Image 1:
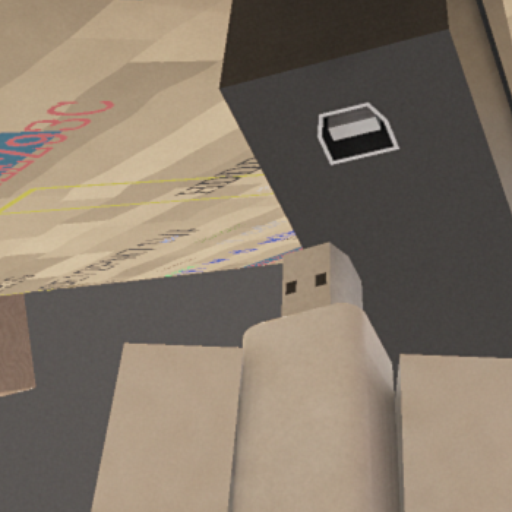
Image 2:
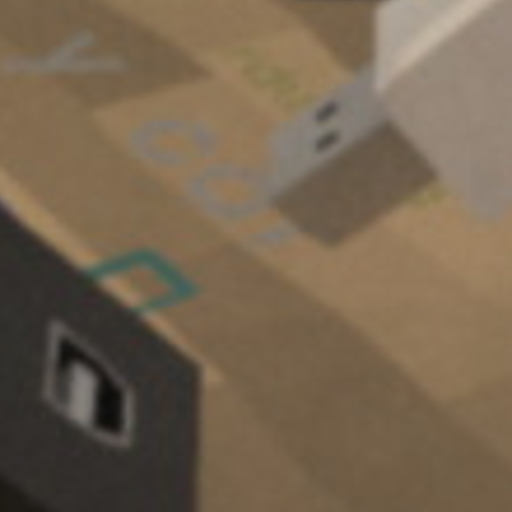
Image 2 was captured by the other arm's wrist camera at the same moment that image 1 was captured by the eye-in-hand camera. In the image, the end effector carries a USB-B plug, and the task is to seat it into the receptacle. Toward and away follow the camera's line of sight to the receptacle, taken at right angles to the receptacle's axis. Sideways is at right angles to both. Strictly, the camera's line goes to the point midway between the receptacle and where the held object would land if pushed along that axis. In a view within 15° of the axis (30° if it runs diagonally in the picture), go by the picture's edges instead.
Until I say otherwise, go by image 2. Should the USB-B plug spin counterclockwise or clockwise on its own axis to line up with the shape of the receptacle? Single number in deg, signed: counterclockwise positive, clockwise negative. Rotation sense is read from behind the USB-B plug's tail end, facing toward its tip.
-2

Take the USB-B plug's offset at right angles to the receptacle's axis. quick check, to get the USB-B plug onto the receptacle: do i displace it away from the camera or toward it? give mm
toward the camera, 3.8 mm

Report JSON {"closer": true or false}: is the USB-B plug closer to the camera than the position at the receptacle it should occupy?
{"closer": false}

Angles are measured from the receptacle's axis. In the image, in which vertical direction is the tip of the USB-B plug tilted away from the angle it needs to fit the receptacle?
Up

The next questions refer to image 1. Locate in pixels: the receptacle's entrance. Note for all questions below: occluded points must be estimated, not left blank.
[354, 132]

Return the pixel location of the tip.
[317, 268]

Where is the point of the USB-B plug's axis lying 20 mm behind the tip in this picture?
[318, 409]

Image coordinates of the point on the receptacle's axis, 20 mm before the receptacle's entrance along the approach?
[353, 247]

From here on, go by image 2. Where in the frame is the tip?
[299, 198]

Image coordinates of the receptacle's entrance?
[89, 389]

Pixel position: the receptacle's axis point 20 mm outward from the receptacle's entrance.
[277, 246]

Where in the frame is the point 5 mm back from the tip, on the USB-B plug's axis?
[351, 162]

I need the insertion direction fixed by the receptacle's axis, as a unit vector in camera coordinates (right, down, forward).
[-0.69, 0.52, 0.51]

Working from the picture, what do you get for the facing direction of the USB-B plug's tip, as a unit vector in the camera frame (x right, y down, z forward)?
[-0.71, 0.47, 0.52]

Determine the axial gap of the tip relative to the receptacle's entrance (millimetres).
22.1

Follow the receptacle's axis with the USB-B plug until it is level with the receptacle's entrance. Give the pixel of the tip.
[94, 357]

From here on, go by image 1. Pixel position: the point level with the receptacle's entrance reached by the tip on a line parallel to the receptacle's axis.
[323, 139]

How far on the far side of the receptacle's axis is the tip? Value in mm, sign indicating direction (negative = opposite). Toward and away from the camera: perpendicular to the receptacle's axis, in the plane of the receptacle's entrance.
1.3

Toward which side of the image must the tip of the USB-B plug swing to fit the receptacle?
Right
